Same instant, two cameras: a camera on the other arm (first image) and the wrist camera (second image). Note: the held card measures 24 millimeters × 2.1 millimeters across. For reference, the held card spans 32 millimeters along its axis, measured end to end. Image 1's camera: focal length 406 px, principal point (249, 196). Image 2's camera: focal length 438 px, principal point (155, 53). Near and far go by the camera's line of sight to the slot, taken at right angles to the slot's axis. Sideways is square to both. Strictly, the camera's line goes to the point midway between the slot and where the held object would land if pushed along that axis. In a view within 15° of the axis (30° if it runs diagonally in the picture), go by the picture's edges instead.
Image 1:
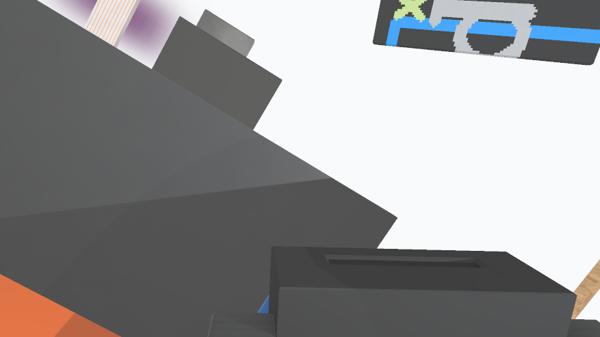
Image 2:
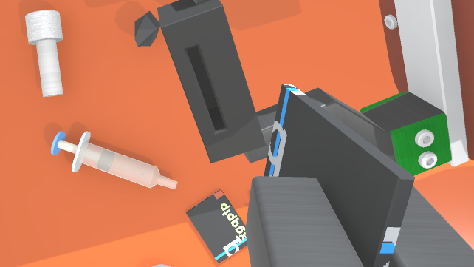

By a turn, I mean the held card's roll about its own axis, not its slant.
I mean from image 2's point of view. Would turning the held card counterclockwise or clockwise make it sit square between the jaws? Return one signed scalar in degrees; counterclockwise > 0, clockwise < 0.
5.1
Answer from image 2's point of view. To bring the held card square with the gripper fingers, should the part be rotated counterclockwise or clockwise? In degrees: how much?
5.1 degrees counterclockwise
